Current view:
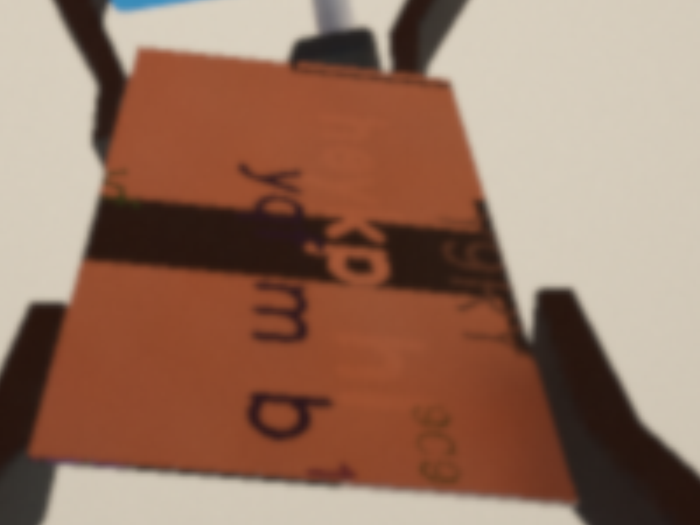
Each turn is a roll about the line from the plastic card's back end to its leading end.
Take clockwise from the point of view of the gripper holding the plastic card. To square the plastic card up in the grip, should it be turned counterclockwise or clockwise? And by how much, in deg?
Counterclockwise, 8.5°
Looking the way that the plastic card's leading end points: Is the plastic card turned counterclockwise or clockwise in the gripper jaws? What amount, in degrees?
Clockwise, 8.5°
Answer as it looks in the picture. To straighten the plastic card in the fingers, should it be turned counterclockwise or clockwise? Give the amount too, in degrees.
Counterclockwise, 8.5°
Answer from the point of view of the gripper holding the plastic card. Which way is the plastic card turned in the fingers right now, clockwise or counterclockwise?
Clockwise
